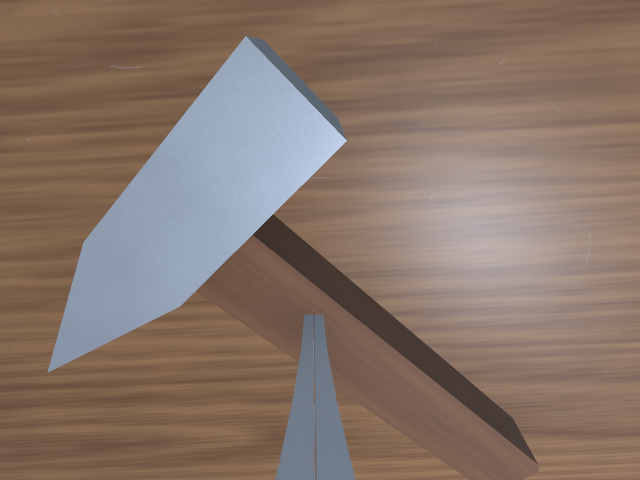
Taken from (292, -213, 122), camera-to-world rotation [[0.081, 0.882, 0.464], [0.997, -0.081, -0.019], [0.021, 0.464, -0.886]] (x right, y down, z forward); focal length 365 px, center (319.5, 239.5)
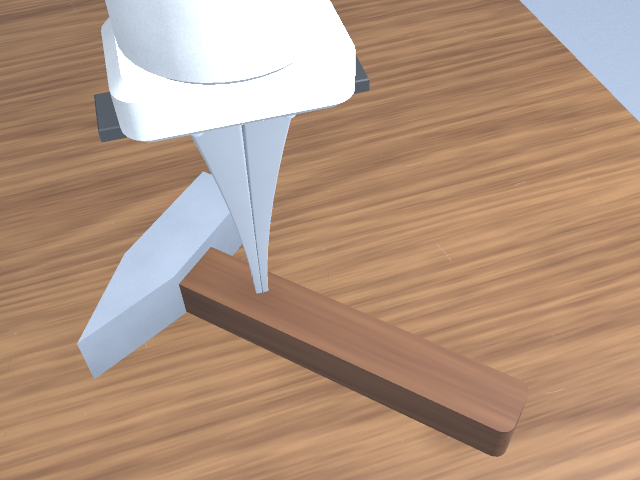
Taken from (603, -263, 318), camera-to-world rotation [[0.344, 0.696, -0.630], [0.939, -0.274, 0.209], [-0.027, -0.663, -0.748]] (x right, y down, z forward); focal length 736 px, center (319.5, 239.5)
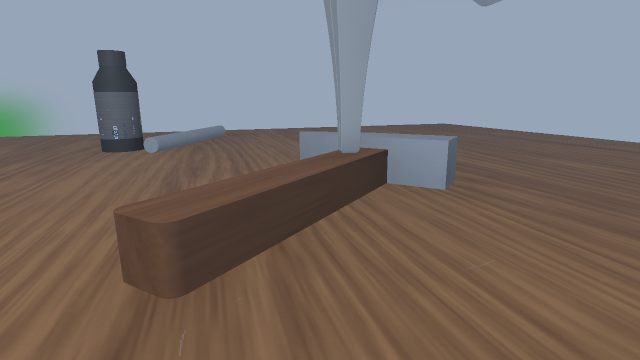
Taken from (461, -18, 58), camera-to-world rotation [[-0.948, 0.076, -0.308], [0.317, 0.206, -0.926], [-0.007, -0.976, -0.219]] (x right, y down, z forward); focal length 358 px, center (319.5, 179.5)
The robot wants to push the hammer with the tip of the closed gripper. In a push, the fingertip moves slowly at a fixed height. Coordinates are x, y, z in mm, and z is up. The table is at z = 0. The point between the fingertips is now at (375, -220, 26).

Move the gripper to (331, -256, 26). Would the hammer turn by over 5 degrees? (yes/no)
no

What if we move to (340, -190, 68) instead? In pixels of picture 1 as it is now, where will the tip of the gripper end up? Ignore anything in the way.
(452, 320)
